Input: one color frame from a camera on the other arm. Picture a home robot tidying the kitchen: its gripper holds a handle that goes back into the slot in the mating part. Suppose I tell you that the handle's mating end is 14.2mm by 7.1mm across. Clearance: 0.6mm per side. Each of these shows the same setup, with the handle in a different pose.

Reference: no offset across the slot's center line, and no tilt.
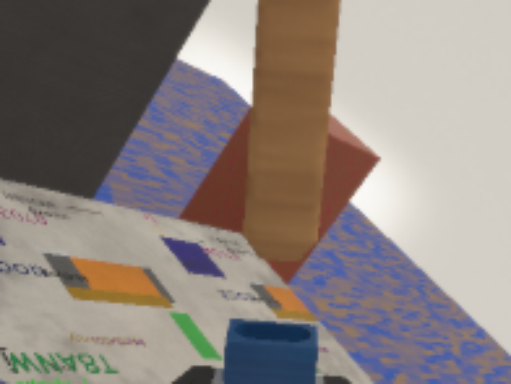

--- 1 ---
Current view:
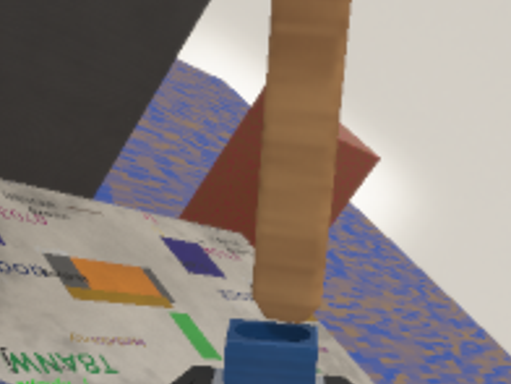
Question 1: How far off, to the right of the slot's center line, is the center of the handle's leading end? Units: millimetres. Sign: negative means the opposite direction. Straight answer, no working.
2.2

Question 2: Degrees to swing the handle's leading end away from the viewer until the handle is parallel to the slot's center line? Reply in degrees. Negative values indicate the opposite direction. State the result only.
4

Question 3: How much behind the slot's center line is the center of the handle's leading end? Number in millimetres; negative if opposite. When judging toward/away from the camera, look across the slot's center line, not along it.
0.2

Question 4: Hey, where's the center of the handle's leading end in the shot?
(285, 318)

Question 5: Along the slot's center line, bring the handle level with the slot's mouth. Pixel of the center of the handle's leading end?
(283, 332)

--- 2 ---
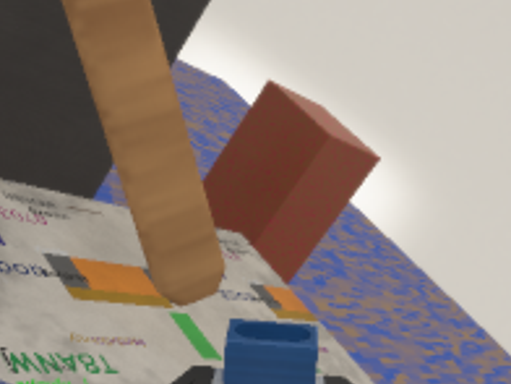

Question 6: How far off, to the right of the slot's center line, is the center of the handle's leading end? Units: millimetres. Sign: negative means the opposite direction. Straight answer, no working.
-15.3

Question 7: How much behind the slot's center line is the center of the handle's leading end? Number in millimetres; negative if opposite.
-3.9

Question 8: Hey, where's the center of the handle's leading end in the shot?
(197, 297)

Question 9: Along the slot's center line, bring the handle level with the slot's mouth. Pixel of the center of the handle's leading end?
(195, 335)

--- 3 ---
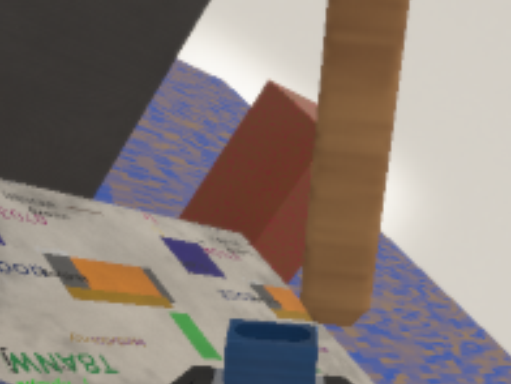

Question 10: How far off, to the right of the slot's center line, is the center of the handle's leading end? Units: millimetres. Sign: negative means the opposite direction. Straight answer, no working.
11.9

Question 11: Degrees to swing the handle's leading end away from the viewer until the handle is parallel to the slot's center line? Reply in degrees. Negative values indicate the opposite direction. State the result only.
0

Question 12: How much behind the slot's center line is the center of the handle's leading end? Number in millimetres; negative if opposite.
2.3

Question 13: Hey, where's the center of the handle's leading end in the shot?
(333, 321)

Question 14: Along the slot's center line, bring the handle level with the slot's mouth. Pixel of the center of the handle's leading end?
(331, 332)

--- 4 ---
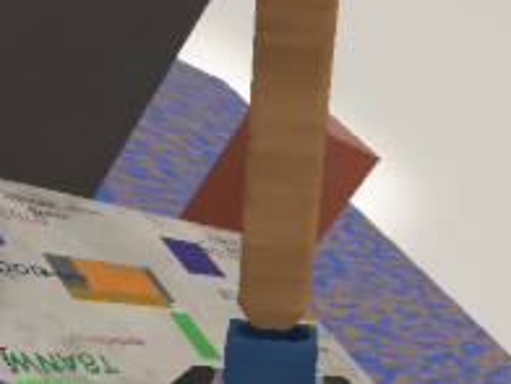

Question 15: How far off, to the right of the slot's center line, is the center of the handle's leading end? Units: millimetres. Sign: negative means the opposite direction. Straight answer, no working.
-0.3

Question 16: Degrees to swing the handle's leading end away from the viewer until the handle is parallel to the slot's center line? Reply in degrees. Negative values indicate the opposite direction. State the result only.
0

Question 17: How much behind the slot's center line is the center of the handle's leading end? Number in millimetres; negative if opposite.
0.0

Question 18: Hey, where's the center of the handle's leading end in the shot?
(271, 324)

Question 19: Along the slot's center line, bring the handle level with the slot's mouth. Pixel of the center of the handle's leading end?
(271, 331)

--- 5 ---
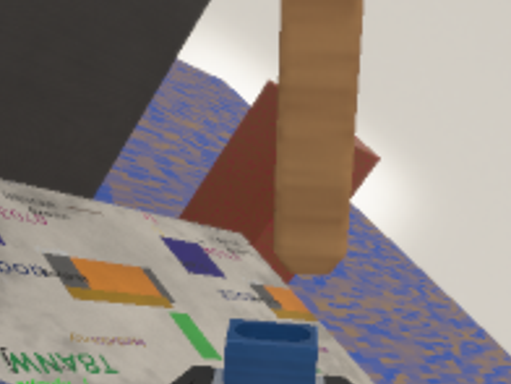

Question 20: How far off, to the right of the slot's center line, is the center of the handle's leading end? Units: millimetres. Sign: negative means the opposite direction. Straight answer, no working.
6.1

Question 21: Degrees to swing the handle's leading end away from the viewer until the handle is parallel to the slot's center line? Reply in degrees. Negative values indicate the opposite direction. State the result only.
0

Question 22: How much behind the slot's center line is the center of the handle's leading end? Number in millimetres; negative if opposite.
-0.5

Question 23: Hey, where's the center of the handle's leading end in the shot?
(309, 270)

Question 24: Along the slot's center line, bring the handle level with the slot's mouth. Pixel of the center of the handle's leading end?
(303, 335)

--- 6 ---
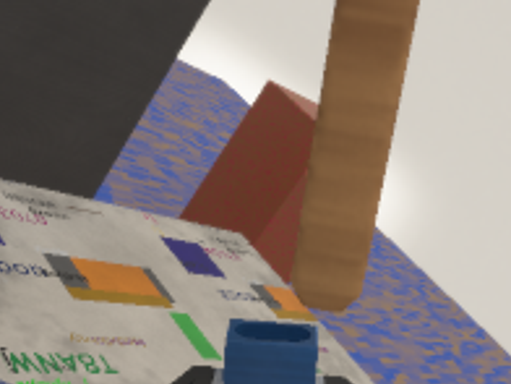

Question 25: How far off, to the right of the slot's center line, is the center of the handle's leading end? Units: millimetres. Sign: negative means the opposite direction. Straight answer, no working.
9.3

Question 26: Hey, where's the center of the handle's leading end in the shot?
(322, 306)

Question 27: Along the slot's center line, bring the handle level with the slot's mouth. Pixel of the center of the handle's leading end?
(319, 335)

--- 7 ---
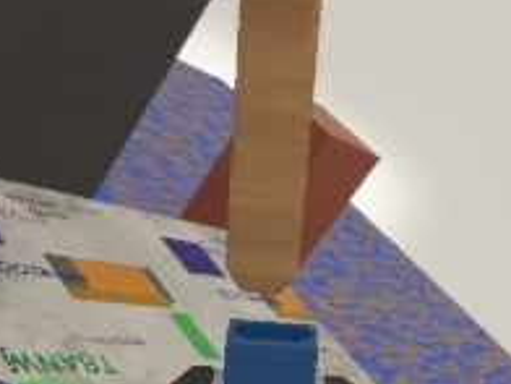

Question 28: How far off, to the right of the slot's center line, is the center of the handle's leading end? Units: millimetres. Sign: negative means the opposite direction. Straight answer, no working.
-3.2

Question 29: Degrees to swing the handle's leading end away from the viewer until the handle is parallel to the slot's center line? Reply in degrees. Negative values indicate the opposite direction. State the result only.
0

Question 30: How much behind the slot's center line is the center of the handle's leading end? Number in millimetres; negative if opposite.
0.1

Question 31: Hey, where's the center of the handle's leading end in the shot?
(260, 289)

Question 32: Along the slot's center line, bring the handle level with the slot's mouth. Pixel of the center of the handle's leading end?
(257, 330)
